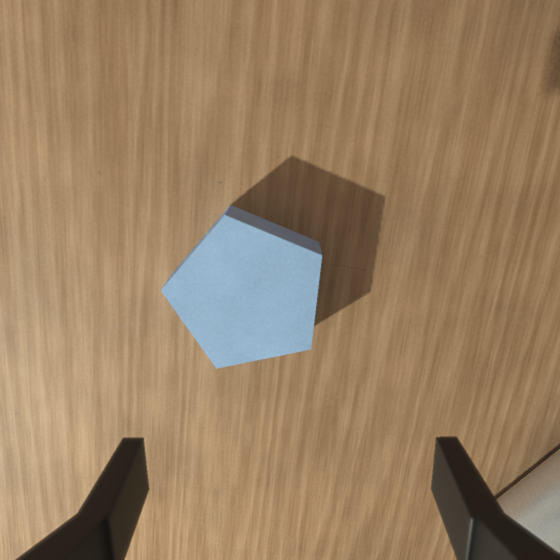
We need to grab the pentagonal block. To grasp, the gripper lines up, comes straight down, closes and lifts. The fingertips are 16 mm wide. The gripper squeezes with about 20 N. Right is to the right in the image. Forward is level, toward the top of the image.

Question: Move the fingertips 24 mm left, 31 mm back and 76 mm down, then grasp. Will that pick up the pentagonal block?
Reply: No.

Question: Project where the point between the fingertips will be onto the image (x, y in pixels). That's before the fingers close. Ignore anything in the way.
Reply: (229, 403)

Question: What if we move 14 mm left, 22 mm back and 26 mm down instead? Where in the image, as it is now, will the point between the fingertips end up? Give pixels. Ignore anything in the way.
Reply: (243, 468)

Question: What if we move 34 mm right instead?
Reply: (424, 464)
